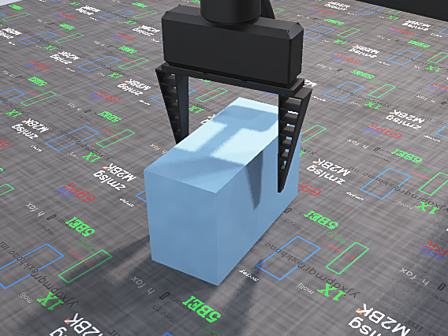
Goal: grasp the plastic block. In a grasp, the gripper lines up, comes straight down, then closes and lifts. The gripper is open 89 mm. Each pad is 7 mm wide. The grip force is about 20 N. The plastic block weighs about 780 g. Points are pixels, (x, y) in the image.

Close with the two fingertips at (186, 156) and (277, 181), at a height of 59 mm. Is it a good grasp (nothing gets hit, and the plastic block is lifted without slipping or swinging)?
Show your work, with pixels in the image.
Way in: clear.
The fingers overlap it by 30 mm from their tips.
Width at the pads: 65 mm
Once gripped, the pads press on it head-on.
Weight: about 780 g
Center of mass: (229, 183), 3 mm horizontally from the middle of where it's gripped
The pads can hold that.
Answer: Yes.
